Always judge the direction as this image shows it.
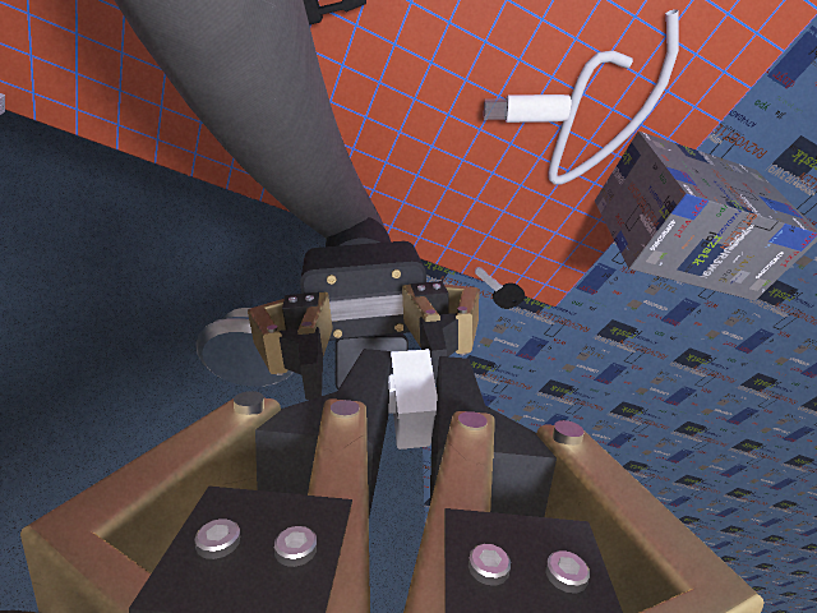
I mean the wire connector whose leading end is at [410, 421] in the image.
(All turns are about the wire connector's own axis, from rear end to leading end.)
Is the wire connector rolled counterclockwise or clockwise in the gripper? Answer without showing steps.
counterclockwise
